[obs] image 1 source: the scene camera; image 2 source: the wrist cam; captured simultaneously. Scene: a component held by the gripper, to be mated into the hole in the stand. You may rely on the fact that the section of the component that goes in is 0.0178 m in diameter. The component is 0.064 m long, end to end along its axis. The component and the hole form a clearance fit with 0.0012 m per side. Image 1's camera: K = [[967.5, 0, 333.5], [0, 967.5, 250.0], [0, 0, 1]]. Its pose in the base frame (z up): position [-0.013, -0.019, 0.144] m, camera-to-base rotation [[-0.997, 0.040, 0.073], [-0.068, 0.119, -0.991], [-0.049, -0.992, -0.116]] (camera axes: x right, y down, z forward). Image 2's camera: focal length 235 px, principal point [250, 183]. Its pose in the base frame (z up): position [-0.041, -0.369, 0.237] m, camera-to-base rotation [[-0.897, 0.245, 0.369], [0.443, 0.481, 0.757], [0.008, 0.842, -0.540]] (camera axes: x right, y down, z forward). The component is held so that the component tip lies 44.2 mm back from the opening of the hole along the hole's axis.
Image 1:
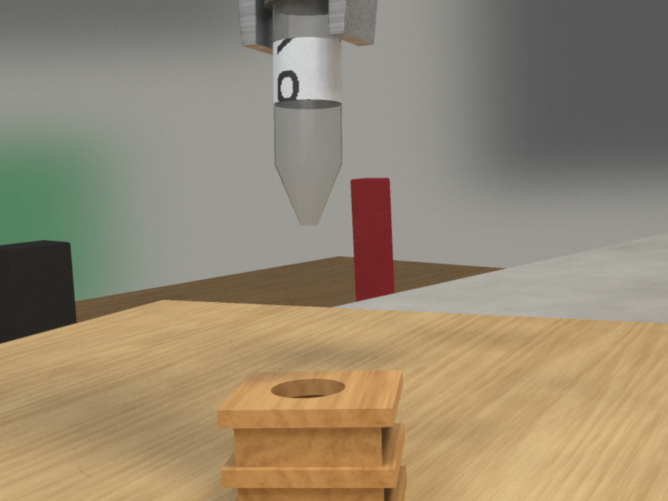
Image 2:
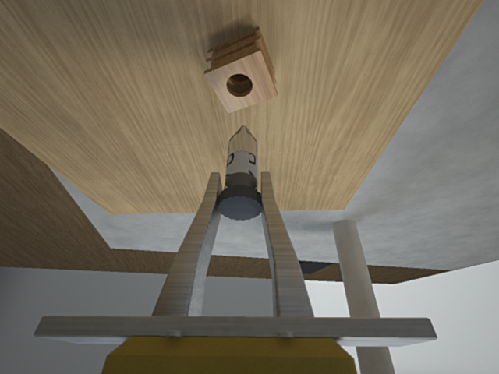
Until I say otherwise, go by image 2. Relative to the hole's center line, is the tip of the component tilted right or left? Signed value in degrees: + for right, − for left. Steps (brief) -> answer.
Tip at [243, 128]
50 mm back along its center line: [241, 187]
If it were straight, that would be at [243, 192]
The difference has a component of 2.1 px left
At about 1.84 px/mm, that's 2.1 / 1.84 = 1.1 mm
Its back end leans asin(1.1 / 50) = 1° that way, so its tip points right
Final answer: +1
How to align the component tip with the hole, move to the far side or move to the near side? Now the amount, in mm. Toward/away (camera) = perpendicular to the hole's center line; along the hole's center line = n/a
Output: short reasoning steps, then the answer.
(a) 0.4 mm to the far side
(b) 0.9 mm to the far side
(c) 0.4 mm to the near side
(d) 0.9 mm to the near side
Image 2: tip at [243, 128], hole at [239, 85]
Image 1: tip at [308, 225], hole at [308, 388]
Let g be the gap along the axis, d the offset away from image 2's camera, and s the offset to the right in image 2
s ≈ 3.6 mm
In image 2 it looks 25.9 mm out along the axis: 0.57 g + 0.82 d - 0.01 s = 25.9
In image 1 it looks 42.1 mm out along the axis: 0.97 g - 0.21 d - 0.15 s = 42.1
Solving: g = 44.2 mm, d = 0.9 mm
Final answer: d
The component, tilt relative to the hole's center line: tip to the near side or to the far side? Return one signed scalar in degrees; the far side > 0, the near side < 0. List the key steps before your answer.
If it were straight, the component would be seen about 44° from end-on
It's seen about 38° from end-on
Its back end leans 44 - 38 = 6° to the near side, so its tip points to the far side
Final answer: +6
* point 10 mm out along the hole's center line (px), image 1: [306, 351]
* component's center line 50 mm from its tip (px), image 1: [307, 33]
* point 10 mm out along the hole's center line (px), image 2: [239, 94]
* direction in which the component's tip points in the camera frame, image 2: [0.01, -0.78, 0.63]
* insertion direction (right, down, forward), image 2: [-0.01, -0.84, 0.54]
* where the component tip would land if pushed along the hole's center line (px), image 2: [244, 87]
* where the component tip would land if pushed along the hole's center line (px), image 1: [317, 390]
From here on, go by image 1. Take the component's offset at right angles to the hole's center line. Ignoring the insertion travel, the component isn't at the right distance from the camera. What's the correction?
Move it farther from the camera.
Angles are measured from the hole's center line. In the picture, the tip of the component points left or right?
left
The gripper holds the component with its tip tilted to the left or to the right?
The tip is tilted to the left.
